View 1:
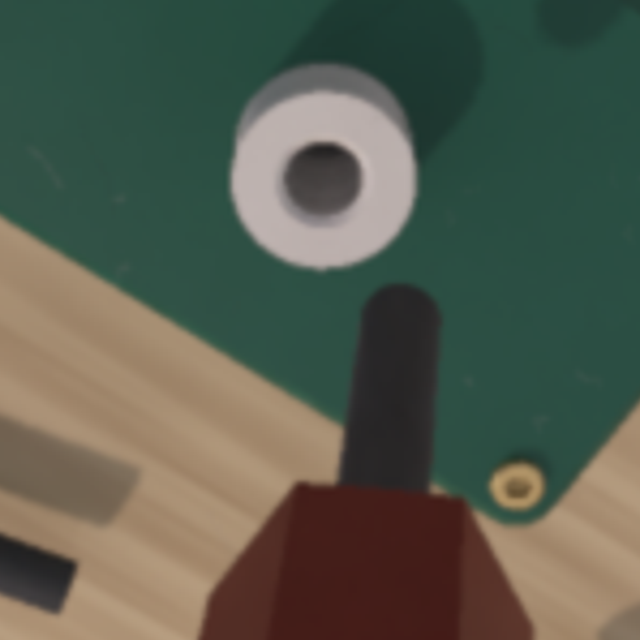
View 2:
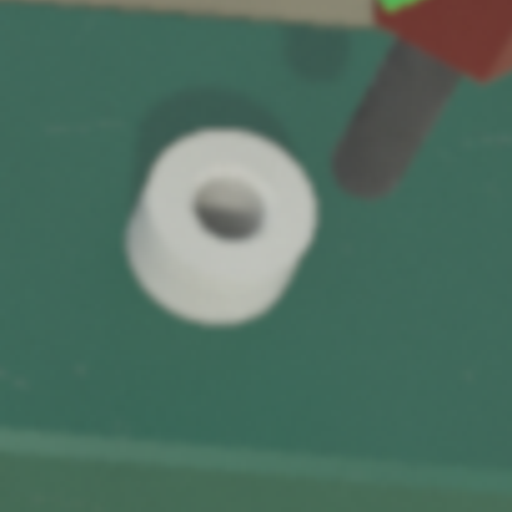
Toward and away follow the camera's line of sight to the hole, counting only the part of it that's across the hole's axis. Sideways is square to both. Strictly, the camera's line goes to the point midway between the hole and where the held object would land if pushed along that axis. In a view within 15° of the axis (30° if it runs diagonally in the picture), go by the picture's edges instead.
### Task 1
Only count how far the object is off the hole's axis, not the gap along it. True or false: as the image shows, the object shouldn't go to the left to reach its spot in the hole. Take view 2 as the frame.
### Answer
False

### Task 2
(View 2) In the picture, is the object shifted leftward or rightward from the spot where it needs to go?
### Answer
It's shifted rightward.

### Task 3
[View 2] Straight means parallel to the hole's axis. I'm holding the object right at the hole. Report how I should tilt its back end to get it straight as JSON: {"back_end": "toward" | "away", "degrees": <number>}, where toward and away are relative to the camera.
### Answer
{"back_end": "away", "degrees": 6}

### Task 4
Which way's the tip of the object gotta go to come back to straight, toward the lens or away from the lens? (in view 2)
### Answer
Toward
